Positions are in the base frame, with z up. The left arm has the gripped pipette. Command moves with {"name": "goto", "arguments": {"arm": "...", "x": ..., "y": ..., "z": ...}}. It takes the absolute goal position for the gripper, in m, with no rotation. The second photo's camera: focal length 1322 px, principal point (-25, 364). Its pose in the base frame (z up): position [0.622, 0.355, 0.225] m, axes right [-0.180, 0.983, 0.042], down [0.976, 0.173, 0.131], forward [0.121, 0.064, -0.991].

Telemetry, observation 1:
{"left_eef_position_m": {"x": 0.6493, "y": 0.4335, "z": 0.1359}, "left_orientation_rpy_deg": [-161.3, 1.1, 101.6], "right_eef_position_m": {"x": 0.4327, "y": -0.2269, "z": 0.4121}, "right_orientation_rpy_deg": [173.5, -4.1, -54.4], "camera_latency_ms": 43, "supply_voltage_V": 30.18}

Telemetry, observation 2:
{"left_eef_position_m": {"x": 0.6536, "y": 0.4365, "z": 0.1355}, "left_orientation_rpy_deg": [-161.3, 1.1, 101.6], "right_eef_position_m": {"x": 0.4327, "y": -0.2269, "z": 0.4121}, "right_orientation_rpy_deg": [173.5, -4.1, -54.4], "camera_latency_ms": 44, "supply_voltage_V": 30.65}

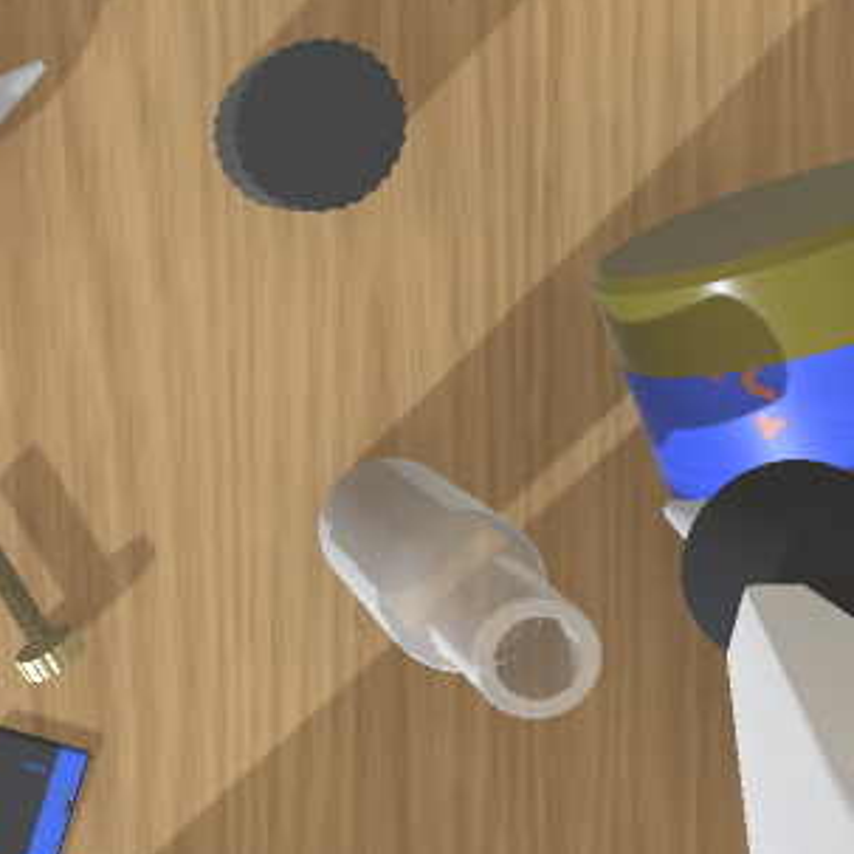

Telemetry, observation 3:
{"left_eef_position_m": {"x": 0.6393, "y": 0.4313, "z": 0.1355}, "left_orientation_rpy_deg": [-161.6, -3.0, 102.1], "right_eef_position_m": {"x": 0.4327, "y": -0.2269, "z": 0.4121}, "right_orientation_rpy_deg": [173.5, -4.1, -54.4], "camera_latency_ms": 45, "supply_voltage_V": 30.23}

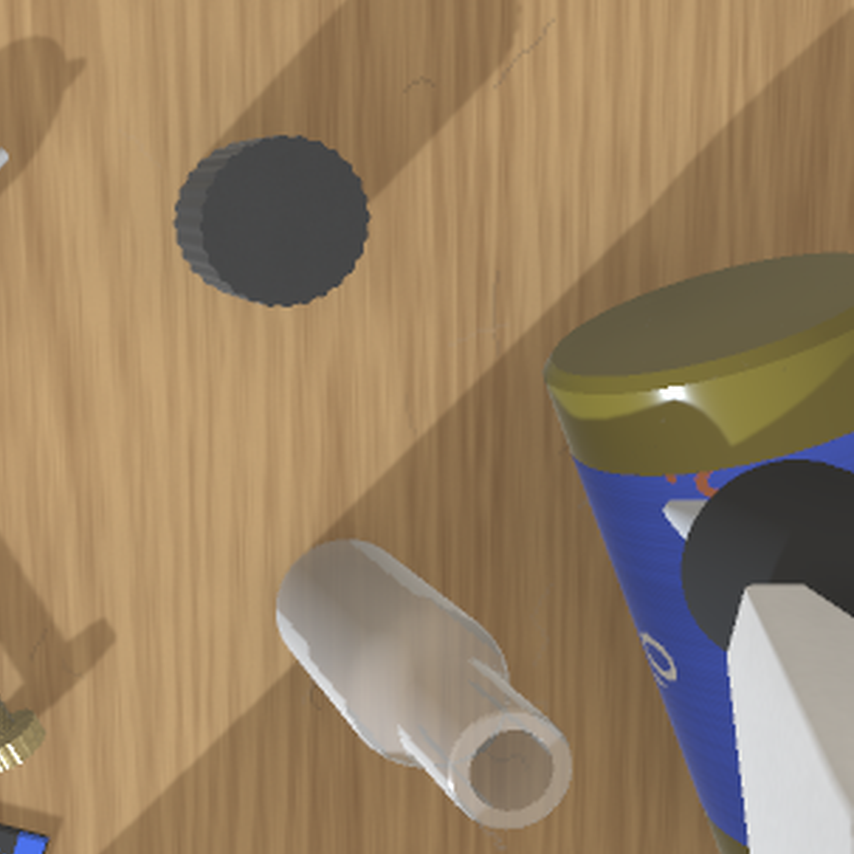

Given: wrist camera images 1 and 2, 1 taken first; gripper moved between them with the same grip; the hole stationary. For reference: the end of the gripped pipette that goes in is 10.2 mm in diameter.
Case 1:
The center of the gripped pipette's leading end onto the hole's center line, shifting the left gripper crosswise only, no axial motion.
{"name": "goto", "arguments": {"arm": "left", "x": 0.6809, "y": 0.4406, "z": 0.1355}}
